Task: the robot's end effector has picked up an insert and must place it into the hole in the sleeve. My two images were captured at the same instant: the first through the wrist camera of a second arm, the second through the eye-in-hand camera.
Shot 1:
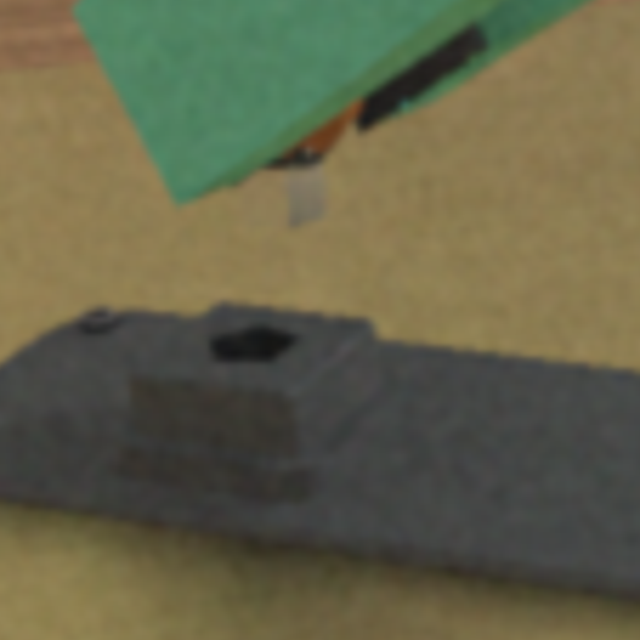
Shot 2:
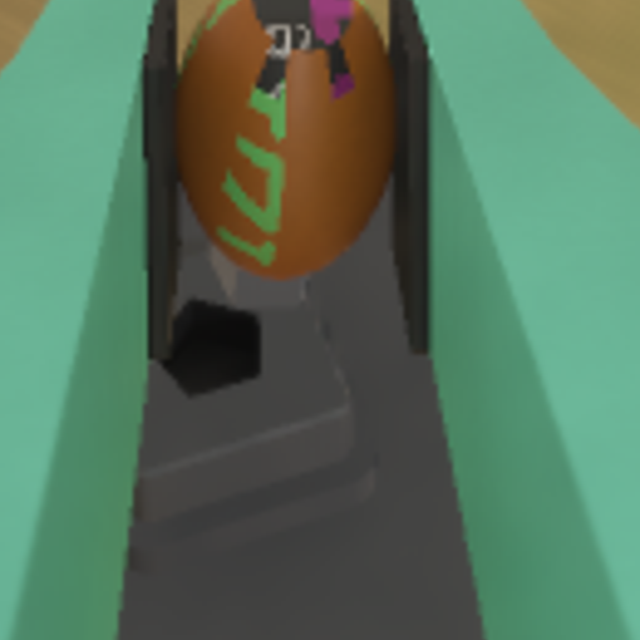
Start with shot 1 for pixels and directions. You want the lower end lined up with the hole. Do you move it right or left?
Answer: Left
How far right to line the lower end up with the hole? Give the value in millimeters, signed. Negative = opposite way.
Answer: -4.1
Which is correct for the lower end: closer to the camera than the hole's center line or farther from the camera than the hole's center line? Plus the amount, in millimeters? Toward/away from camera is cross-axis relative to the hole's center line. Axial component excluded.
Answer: 1.1 mm farther
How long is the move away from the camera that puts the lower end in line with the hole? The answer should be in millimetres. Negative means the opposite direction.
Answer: -1.1
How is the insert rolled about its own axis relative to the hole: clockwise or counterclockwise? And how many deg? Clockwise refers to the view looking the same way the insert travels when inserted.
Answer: 15° clockwise
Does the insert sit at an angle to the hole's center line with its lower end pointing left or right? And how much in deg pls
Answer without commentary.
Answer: 3° left
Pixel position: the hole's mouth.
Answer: (252, 344)
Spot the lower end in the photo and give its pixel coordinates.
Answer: (282, 217)
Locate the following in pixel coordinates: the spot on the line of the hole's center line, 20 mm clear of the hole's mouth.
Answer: (220, 126)
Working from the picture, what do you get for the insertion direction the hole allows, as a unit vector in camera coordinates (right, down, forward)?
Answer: [0.05, 0.85, 0.52]
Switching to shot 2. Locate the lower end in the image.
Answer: (262, 272)
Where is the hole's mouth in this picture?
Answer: (209, 346)
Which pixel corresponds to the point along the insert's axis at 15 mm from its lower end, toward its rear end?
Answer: (284, 124)
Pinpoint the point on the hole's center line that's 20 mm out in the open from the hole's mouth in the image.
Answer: (201, 169)
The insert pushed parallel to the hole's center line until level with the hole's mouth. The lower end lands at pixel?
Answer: (263, 365)
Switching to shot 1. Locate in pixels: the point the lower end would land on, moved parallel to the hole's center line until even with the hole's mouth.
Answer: (298, 333)
